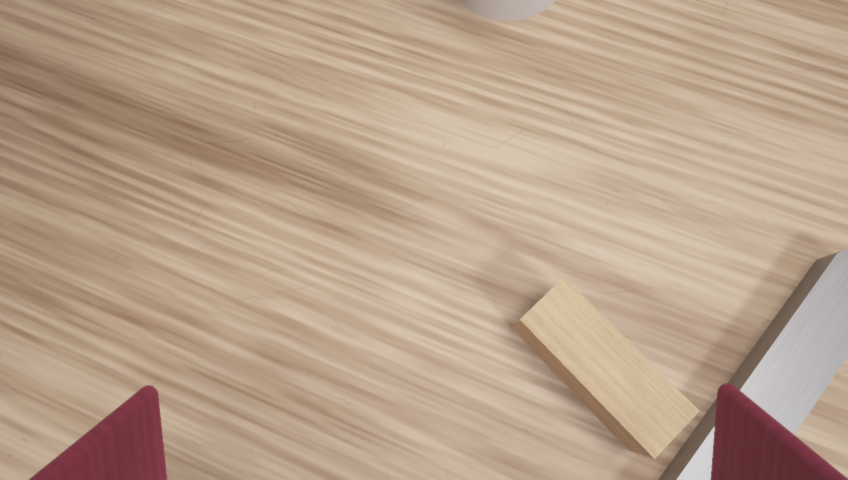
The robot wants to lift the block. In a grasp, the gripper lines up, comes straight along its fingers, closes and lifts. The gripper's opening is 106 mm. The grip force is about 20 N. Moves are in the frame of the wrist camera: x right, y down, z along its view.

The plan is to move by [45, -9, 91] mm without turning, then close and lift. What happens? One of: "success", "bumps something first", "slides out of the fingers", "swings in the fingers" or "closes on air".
success

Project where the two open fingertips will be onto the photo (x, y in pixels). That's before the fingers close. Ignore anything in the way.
[408, 322] and [705, 320]

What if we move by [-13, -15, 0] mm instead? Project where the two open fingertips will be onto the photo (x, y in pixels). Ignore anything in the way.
[100, 362] and [644, 360]

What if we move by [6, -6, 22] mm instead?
[233, 379] and [687, 377]
